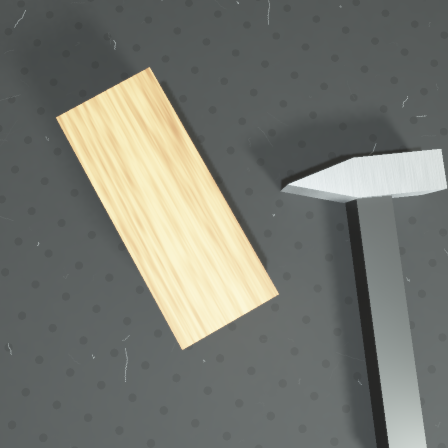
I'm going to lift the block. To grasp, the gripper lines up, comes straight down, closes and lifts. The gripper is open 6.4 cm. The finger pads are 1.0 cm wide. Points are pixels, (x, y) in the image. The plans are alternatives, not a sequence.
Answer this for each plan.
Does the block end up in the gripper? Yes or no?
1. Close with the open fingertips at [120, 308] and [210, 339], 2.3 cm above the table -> No
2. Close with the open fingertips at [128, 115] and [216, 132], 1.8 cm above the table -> No
